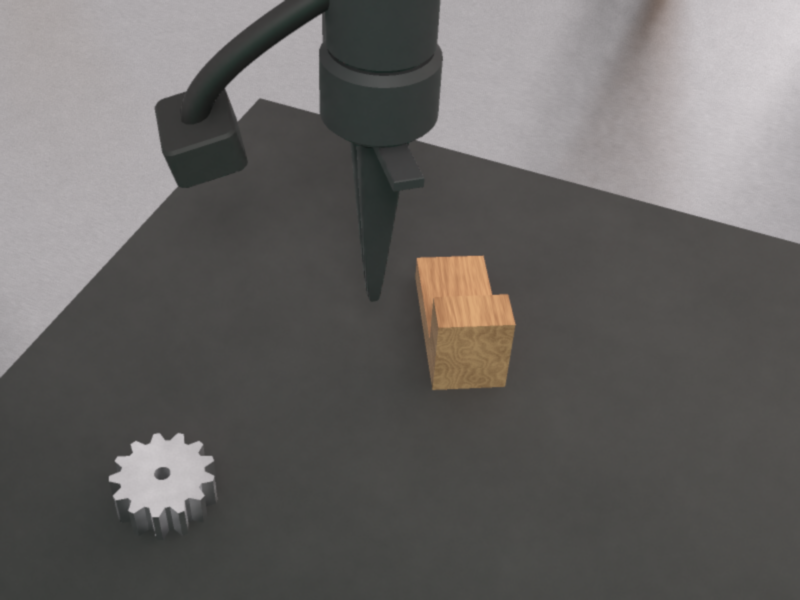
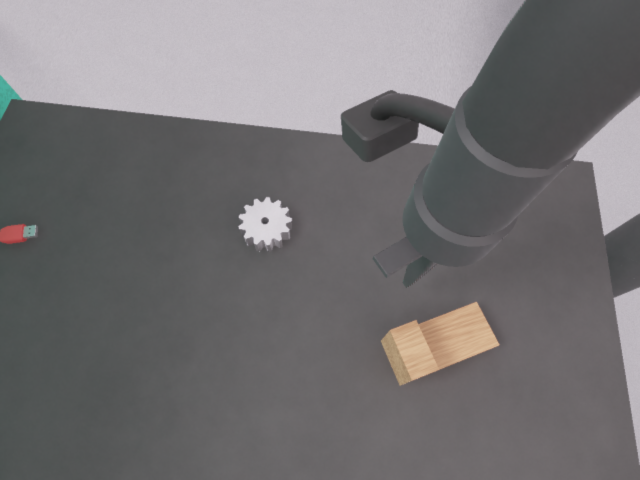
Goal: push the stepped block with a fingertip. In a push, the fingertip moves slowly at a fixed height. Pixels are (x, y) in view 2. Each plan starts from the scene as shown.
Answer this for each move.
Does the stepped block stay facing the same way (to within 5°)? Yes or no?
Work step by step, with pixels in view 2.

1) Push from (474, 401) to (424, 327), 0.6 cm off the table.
Center of mass: (429, 346)
Looking along the push, its line passes 1.0 cm right of the center of mass.
Pushing on the right turns it counterclockwise.
Answer: No

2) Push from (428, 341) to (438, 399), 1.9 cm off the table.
Center of mass: (429, 346)
The line of the push goes through the center of mass.
That leaves almost no lever to turn it.
Answer: Yes

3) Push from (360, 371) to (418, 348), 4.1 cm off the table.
Center of mass: (429, 346)
The line of the push goes through the center of mass.
That leaves almost no lever to turn it.
Answer: Yes
